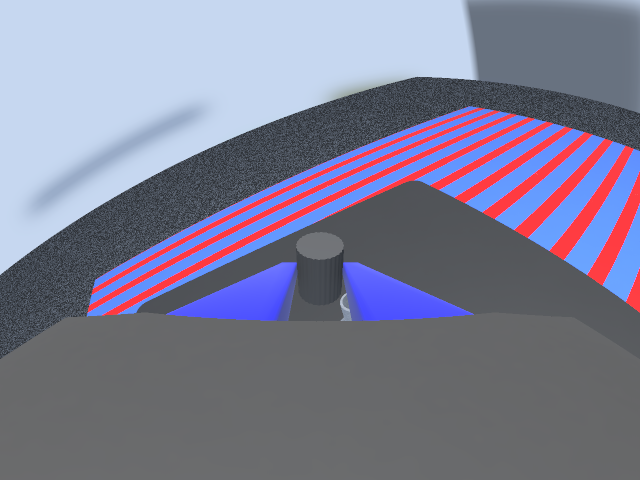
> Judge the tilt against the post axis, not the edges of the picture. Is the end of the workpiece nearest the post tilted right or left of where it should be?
left
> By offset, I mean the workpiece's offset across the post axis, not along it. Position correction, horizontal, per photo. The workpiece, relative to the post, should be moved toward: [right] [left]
Right
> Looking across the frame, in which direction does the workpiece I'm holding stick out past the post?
To the left.
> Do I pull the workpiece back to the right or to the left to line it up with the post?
right
